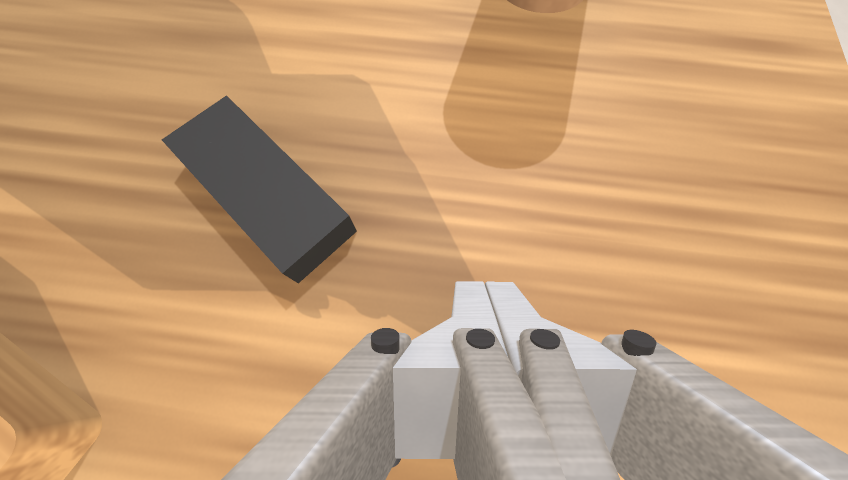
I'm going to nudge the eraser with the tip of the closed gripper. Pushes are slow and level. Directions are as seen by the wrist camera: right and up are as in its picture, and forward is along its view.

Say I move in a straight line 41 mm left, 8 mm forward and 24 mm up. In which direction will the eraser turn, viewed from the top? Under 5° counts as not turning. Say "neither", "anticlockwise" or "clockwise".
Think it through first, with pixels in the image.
The push goes from (481, 318) to (317, 220).
In the image, it goes mostly left.
The center of mass is at (261, 186).
The push's line passes through the center of mass.
Pushing left, through the center of mass, slides it with almost no turn.
Answer: neither

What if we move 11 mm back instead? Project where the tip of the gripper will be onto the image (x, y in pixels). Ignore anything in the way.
(490, 330)

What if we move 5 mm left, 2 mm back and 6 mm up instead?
(459, 294)
